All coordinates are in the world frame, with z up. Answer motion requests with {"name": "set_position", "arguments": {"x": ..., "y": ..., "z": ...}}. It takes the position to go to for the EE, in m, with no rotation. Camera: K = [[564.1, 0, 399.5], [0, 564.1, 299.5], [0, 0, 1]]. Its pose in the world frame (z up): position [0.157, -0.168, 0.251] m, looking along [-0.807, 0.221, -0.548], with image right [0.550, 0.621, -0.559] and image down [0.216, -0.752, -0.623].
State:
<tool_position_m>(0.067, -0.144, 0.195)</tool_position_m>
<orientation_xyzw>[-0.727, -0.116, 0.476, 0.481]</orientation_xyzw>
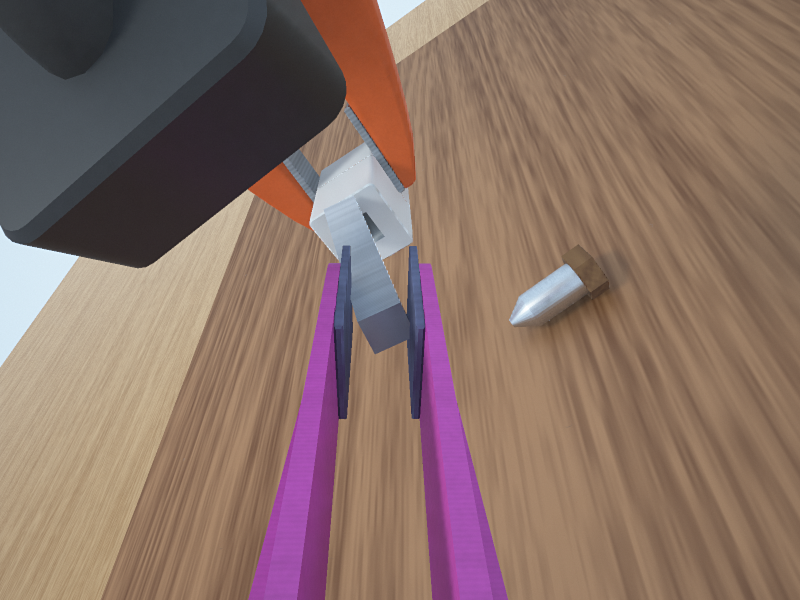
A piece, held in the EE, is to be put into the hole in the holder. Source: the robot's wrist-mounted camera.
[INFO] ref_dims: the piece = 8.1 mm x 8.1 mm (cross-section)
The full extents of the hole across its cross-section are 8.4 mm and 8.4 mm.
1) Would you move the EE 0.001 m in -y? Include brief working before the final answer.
Now at (0.067, -0.144, 0.195)
Move by (0.000, -0.001, 0.000)
x: 0.067 + 0.000 = 0.067
y: -0.144 - 0.001 = -0.145
z: 0.195 + 0.000 = 0.195
Answer: {"name": "set_position", "arguments": {"x": 0.067, "y": -0.145, "z": 0.195}}
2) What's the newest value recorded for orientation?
[-0.727, -0.116, 0.476, 0.481]
